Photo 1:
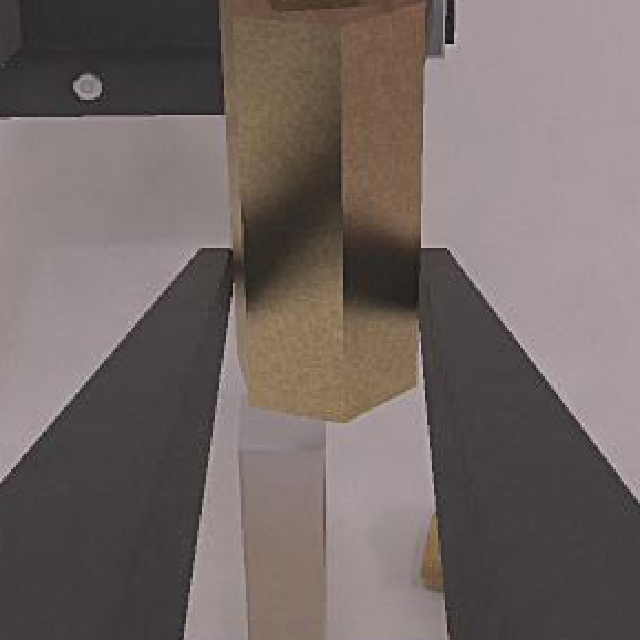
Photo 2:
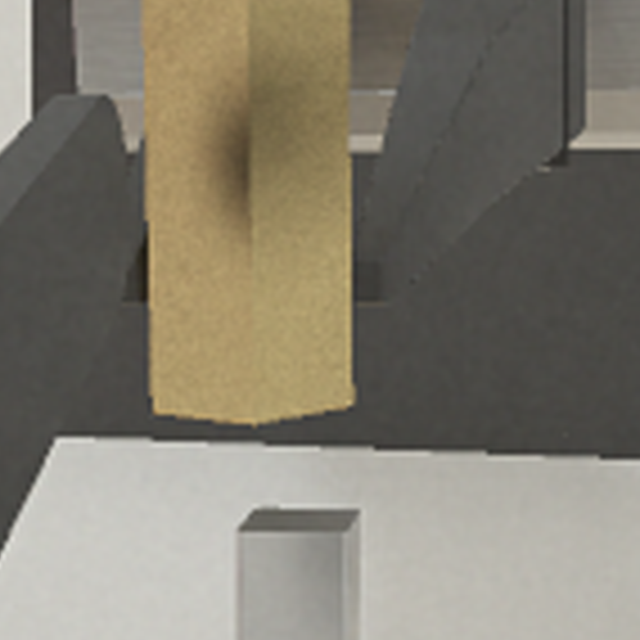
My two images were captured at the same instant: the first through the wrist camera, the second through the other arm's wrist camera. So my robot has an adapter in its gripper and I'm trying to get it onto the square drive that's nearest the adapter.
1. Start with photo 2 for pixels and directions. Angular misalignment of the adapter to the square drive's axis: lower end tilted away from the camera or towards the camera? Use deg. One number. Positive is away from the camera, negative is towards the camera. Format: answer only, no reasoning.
7
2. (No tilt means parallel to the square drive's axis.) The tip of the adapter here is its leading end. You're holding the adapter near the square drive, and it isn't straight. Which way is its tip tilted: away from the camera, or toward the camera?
away
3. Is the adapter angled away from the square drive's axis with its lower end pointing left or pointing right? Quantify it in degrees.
right, 1 degree
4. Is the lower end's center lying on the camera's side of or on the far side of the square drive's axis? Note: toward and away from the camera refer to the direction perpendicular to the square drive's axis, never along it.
far side
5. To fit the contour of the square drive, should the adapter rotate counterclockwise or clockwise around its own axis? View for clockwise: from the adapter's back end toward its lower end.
clockwise
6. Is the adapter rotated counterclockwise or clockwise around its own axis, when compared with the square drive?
counterclockwise
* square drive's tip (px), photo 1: x=282, y=420
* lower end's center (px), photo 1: x=325, y=371
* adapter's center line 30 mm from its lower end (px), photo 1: x=321, y=101
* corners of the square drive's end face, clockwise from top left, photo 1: x=242, y=391, x=326, y=392, x=325, y=450, x=236, y=449
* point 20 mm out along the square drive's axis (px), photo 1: x=278, y=273
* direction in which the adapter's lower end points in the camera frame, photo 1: [0.02, 0.88, 0.47]
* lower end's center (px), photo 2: x=251, y=395
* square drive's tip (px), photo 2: x=299, y=519
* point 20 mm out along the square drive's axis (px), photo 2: x=298, y=287
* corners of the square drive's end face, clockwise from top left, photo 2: x=254, y=507, x=360, y=509, x=347, y=532, x=235, y=530
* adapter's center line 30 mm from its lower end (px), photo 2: x=245, y=56
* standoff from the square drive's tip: 10.2 mm
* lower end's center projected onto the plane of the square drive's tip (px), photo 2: x=252, y=510
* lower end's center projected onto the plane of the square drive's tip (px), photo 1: x=325, y=444
